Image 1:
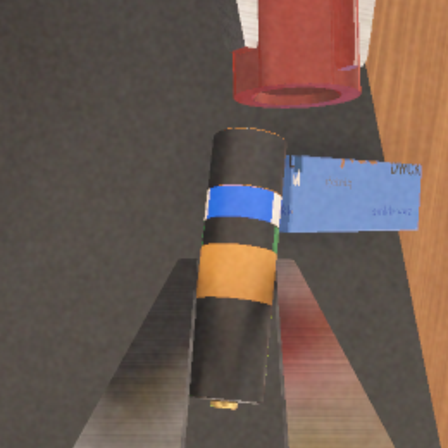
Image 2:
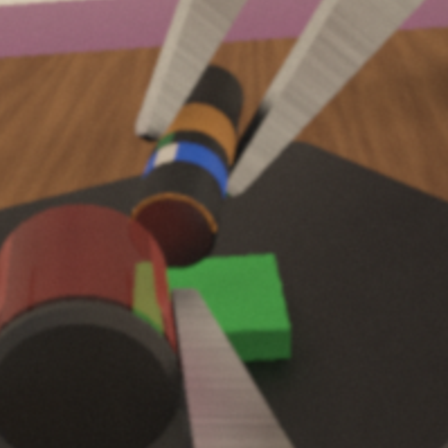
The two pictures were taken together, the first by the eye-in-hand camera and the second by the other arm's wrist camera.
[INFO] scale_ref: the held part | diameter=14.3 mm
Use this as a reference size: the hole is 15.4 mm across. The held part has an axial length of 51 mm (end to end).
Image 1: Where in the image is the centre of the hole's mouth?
[296, 96]
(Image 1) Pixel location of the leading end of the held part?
[250, 139]
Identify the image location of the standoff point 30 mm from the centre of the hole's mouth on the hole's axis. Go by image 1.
[300, 240]
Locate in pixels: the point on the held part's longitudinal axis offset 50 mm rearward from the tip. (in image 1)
[223, 400]
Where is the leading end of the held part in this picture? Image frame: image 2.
[171, 233]
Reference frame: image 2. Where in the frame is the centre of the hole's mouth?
[80, 281]
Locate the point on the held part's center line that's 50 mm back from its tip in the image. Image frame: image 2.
[207, 96]
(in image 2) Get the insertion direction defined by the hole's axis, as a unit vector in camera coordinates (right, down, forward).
[0.00, 0.53, -0.85]
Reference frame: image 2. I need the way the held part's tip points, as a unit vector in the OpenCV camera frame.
[-0.21, 0.58, -0.78]
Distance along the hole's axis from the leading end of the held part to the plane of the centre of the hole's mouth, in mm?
10 mm
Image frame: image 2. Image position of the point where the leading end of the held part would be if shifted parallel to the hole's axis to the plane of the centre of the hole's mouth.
[176, 266]
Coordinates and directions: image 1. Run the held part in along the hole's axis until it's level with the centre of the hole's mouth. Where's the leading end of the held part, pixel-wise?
[249, 87]
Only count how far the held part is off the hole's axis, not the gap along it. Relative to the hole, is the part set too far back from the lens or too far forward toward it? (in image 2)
Too far forward toward the lens, 1 mm.
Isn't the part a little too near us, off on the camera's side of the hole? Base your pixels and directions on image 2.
Yes
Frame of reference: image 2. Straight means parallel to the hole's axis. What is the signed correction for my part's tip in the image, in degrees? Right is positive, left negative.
12°
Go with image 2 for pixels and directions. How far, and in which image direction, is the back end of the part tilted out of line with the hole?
12° to the right
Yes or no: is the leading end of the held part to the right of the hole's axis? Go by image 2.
Yes
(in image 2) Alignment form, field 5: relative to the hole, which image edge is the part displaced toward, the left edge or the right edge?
Right edge
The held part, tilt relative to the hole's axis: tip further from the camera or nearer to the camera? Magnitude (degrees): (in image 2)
Further, 3 degrees
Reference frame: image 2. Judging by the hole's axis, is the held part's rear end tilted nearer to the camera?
Yes
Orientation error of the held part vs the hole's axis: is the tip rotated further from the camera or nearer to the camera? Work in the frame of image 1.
Further
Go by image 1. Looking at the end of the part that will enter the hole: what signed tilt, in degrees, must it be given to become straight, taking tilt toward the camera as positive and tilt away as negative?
11°
